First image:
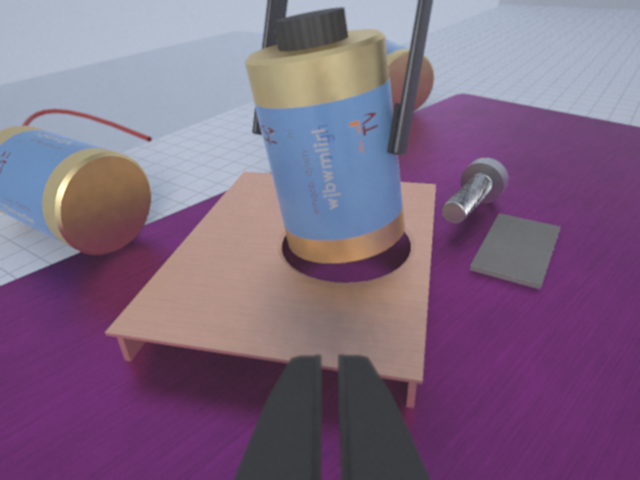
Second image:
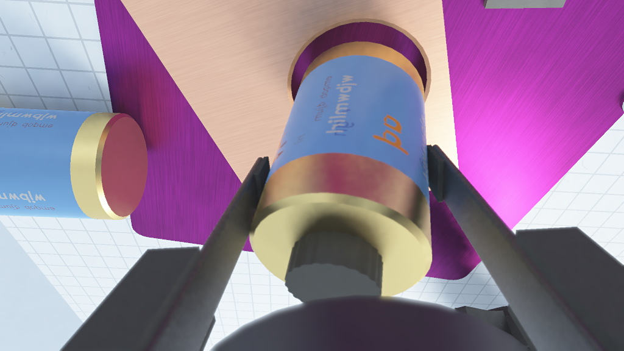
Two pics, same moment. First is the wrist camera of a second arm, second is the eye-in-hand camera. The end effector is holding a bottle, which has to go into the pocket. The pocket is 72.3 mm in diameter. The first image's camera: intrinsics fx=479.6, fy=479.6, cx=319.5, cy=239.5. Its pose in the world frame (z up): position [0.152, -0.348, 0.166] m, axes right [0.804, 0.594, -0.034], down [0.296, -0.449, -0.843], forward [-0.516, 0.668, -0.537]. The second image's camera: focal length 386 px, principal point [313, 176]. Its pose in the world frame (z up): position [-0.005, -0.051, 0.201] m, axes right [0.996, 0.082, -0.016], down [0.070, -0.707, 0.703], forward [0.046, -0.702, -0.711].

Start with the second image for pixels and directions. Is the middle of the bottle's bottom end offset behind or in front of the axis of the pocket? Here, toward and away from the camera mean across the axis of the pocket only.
Behind
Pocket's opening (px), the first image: [345, 242]
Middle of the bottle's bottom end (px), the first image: [346, 234]
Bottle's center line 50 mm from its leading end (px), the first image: [331, 147]
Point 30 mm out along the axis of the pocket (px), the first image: [345, 194]
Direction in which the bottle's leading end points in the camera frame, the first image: [0.18, 0.86, 0.48]
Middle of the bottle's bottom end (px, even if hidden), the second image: [360, 97]
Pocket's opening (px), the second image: [358, 89]
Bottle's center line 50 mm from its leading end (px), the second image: [351, 162]
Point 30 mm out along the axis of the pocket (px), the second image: [362, 123]
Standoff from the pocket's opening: 6.0 mm
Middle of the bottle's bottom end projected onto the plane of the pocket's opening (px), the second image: [359, 91]
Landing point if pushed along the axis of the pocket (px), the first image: [346, 243]

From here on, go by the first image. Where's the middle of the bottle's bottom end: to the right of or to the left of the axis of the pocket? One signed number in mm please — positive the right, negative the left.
0.3

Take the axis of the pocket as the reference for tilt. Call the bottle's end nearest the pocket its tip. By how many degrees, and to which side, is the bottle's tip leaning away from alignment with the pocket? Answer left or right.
8 degrees, right
